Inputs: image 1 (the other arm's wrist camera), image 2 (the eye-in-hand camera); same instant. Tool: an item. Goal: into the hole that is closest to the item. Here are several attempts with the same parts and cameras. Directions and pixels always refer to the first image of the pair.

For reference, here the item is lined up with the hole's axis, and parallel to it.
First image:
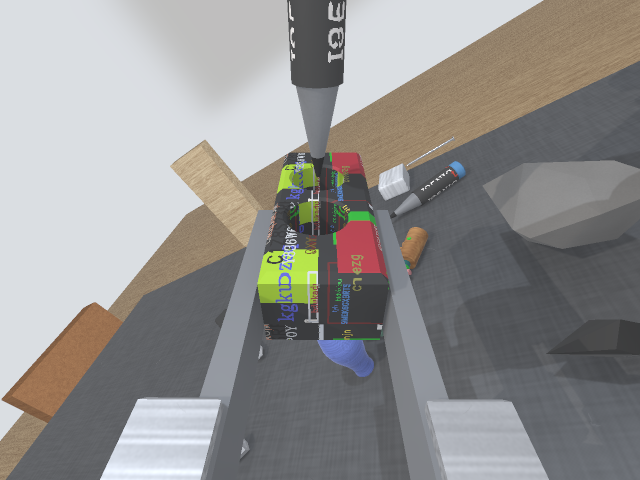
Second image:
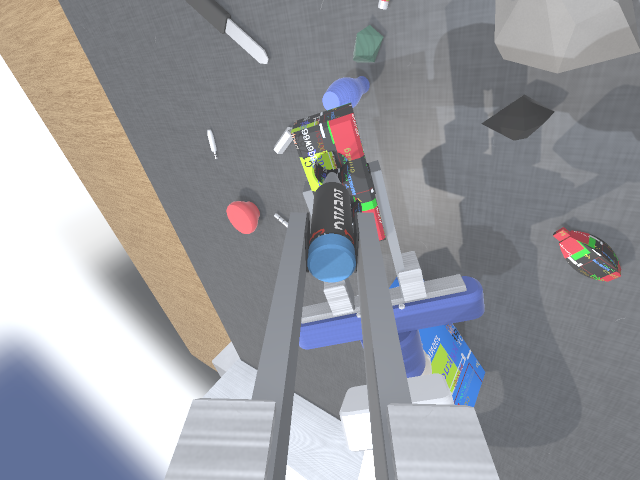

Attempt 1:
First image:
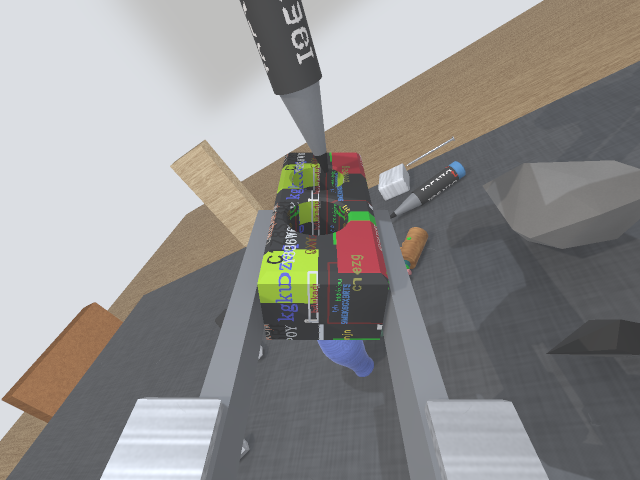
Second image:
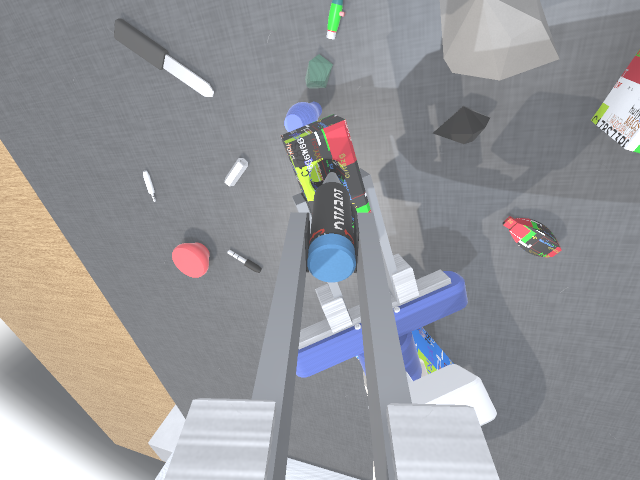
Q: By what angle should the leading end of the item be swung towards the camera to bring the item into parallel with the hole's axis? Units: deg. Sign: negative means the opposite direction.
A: 1.7
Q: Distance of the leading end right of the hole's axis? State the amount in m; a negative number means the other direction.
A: 0.0035
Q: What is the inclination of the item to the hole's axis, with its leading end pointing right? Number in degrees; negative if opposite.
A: 16.8
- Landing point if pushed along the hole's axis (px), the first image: (326, 172)
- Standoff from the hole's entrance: 0.0004 m

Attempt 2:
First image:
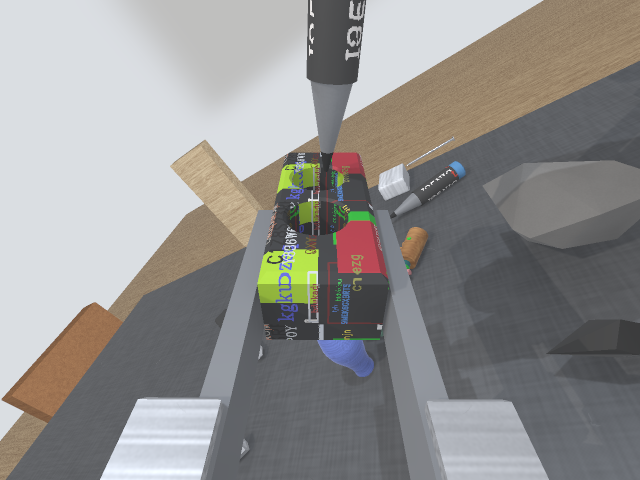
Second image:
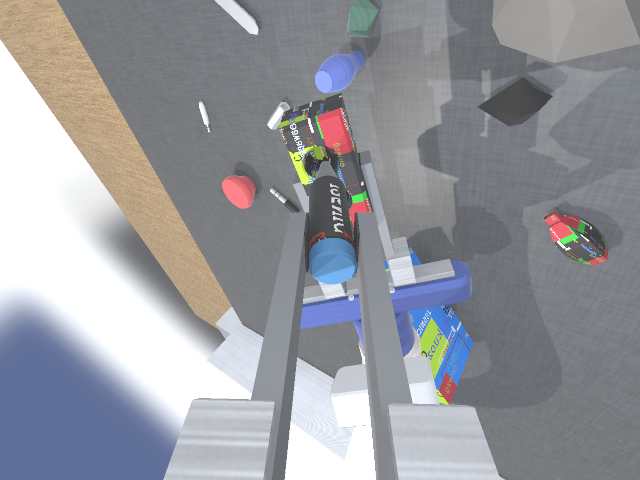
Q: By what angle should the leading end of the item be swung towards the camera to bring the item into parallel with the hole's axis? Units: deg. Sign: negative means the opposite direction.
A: 0.9
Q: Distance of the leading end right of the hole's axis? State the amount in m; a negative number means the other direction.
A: 0.0033
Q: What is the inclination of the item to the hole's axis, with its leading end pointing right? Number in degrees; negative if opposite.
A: -3.0
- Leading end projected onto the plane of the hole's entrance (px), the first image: (325, 172)
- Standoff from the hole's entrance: 0.0007 m

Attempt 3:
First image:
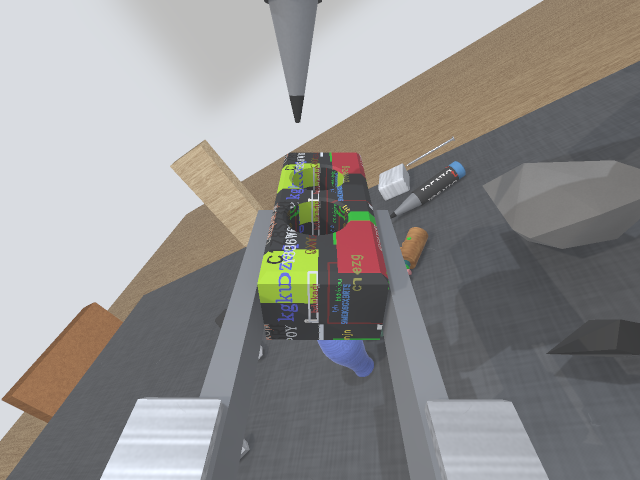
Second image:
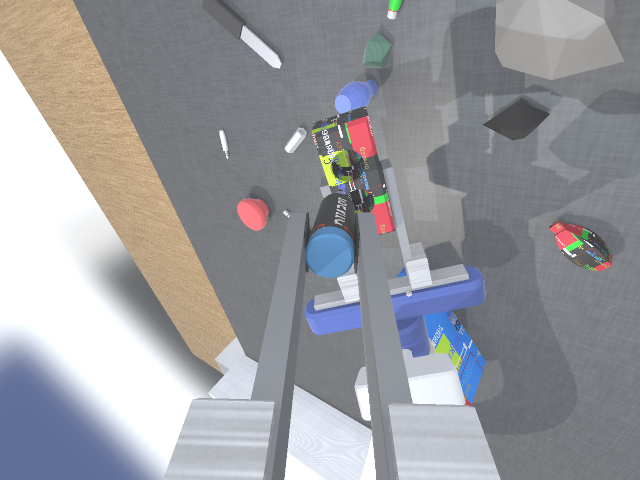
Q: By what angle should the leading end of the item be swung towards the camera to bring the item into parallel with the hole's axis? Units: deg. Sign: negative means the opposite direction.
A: -11.3
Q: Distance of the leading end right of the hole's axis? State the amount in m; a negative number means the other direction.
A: -0.0073
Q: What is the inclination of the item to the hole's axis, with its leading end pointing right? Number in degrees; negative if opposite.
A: 0.0
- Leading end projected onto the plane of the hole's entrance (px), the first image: (300, 181)
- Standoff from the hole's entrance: 0.0235 m
